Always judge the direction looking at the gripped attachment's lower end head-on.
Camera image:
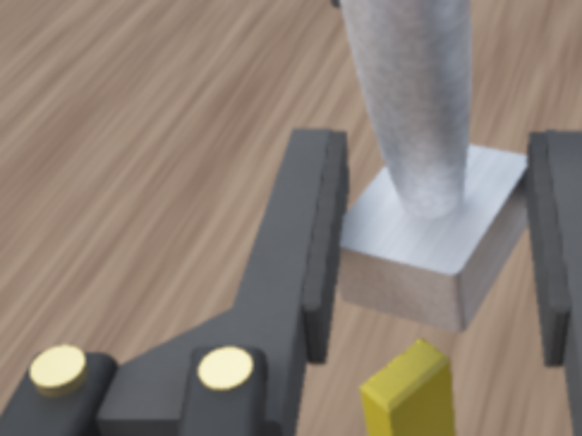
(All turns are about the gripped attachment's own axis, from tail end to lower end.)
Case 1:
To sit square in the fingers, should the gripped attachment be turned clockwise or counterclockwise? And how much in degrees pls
Clockwise, 25°
